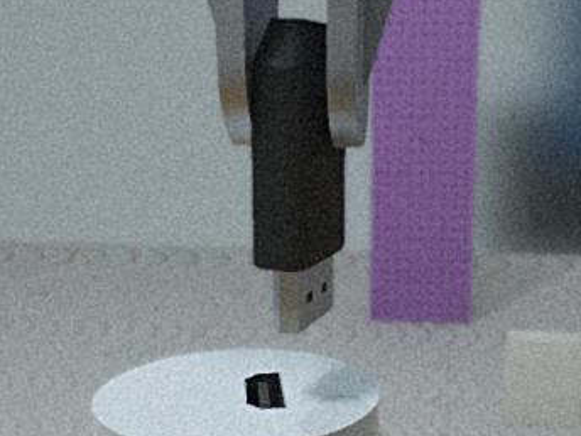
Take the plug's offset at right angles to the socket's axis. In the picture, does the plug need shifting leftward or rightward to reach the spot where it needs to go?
It needs shifting leftward.
